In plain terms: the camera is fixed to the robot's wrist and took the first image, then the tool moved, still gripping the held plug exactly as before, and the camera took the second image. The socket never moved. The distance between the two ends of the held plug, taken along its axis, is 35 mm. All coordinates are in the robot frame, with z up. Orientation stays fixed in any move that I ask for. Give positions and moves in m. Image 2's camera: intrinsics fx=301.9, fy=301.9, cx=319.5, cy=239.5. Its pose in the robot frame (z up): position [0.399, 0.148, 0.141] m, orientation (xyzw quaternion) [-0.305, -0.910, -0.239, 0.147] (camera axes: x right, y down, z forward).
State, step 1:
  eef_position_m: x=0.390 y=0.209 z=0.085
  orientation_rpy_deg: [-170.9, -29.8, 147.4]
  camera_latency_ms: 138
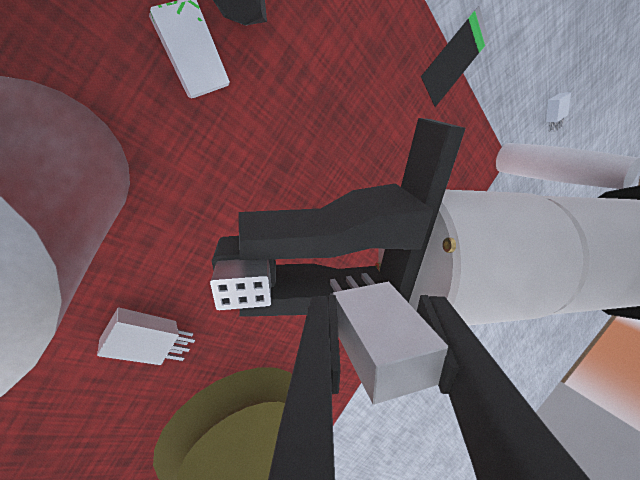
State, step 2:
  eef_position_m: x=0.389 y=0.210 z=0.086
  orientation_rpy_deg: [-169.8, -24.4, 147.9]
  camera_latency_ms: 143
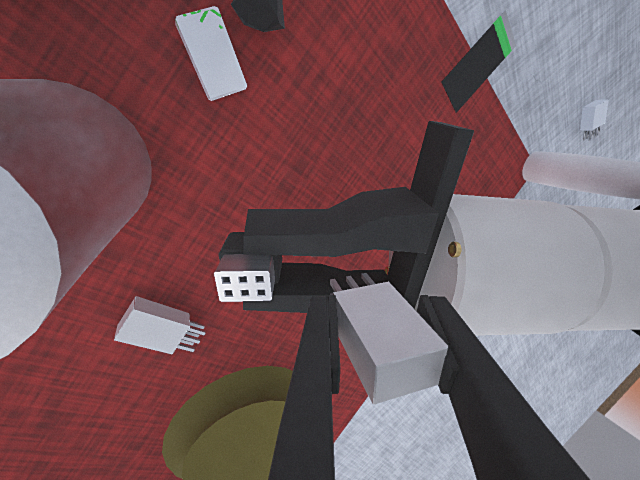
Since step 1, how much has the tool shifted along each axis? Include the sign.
x=-0.001 y=0.001 z=0.001

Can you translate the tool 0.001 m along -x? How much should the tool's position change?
x=-0.001 y=0.000 z=0.000
